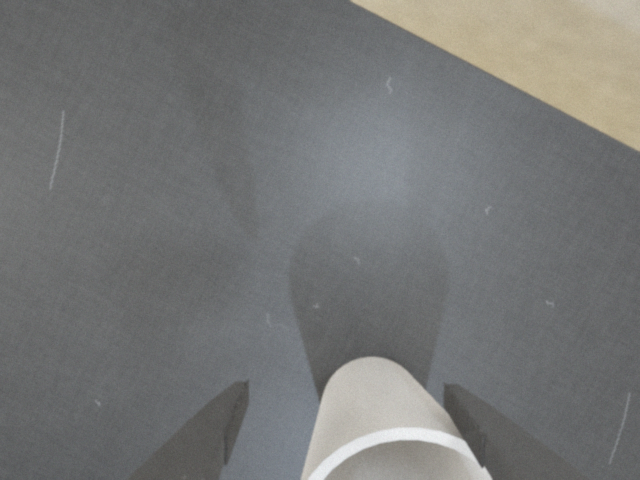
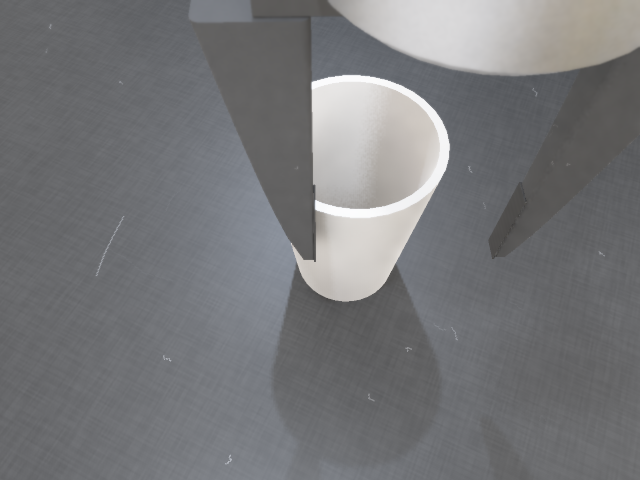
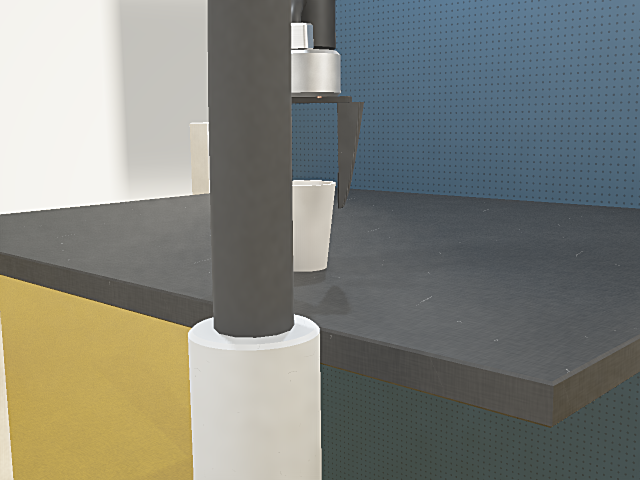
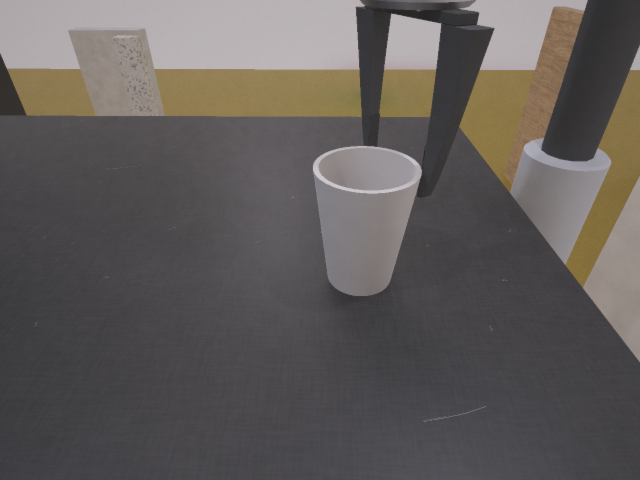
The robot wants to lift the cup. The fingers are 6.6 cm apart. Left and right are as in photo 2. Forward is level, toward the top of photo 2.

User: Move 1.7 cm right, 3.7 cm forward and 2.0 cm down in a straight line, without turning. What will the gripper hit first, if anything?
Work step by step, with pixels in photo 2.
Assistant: Path of the gripper's tip: (403, 250) to (428, 202)
Height above the table: 7.0 cm to 5.0 cm
After 0.1 cm, a finger hits the cup at (316, 208).
Answer: The cup
